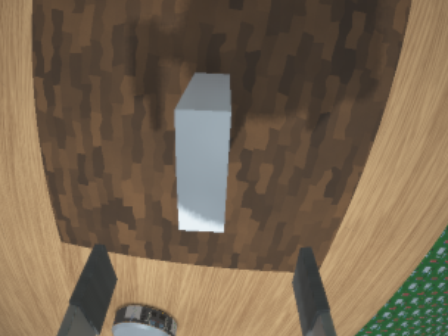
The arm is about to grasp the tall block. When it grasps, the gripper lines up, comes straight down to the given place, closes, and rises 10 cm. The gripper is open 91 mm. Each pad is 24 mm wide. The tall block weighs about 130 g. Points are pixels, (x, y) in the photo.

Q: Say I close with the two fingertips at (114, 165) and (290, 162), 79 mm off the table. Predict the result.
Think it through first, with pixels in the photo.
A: Way in: clear.
The fingers overlap it by 7 mm from their tips.
Width at the pads: 25 mm
Once gripped, the pads press on it head-on.
Weight: about 130 g
Center of mass: (206, 141), 4 mm horizontally from the middle of where it's gripped
The pads can hold that.
Answer: It's held firmly, and lifts cleanly.
